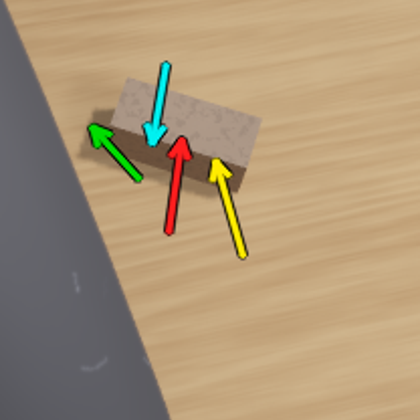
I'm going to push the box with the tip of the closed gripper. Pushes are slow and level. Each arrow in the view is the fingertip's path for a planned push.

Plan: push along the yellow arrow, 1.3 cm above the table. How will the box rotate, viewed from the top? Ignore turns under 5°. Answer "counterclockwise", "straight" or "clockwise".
counterclockwise
